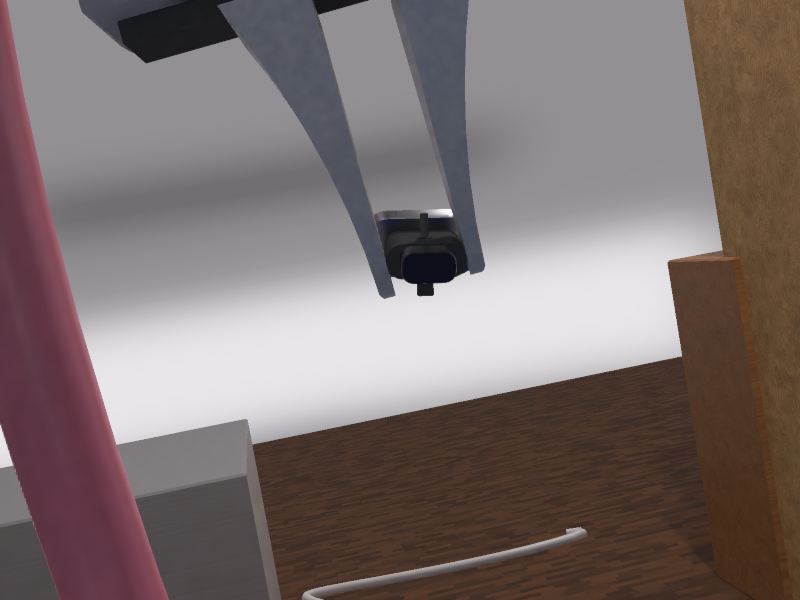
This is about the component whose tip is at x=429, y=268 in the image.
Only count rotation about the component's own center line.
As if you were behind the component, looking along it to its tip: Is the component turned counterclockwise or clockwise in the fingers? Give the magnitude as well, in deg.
counterclockwise, 14°

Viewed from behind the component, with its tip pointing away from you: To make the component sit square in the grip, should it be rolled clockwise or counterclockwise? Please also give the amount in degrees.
clockwise, 14°

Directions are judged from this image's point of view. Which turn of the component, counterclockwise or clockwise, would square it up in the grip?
counterclockwise

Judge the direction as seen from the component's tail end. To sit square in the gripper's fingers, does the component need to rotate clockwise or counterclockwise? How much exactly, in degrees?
clockwise, 14°
